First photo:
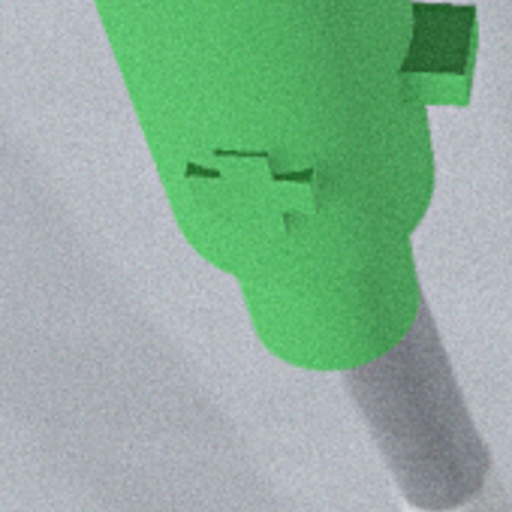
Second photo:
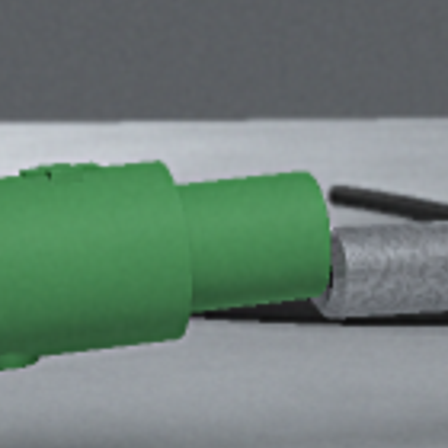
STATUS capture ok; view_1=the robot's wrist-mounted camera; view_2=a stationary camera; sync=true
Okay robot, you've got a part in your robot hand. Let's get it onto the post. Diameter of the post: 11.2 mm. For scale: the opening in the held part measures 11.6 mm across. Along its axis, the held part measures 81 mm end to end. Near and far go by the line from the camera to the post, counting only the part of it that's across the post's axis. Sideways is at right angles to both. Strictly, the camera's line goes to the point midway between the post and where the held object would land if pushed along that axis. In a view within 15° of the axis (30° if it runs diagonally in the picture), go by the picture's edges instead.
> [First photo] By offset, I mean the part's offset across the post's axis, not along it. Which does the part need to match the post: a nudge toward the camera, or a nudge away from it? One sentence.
It needs a nudge away from the camera.
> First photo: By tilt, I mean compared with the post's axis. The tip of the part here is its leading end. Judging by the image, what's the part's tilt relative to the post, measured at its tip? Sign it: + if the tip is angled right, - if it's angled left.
-6°
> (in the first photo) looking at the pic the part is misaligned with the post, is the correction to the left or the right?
to the right
